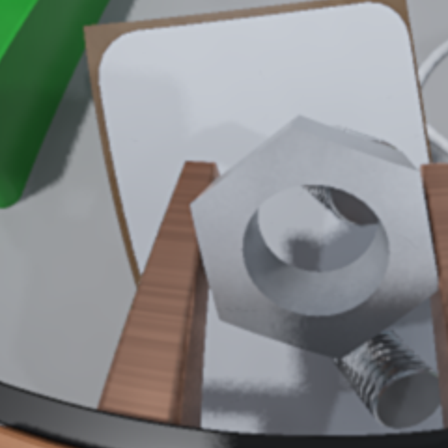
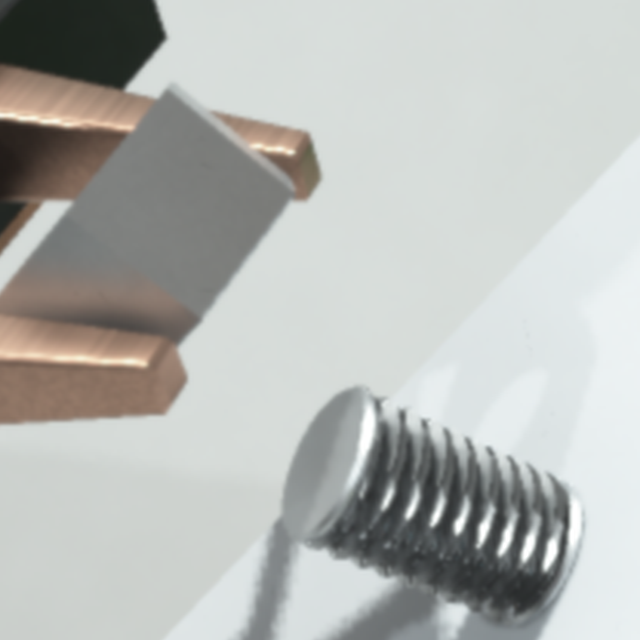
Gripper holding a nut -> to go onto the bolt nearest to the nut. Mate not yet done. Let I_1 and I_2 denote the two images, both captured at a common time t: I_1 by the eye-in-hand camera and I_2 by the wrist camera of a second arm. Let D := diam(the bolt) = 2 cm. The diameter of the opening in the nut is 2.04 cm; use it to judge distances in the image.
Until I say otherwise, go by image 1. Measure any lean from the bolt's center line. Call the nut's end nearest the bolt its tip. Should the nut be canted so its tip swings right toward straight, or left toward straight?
Left
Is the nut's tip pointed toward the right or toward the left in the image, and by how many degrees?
Toward the right, 18°
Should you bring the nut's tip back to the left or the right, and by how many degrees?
The left, 18°
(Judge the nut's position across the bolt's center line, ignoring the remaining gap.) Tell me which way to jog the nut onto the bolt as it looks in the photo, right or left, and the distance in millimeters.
Right, 16.4 millimeters
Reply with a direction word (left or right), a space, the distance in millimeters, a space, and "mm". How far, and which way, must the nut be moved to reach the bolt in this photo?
right 16.4 mm
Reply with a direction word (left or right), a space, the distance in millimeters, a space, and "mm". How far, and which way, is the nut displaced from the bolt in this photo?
left 16.4 mm
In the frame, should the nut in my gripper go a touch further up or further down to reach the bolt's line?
up
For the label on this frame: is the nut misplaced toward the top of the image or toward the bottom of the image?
Bottom
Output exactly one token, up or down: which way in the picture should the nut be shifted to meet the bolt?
up
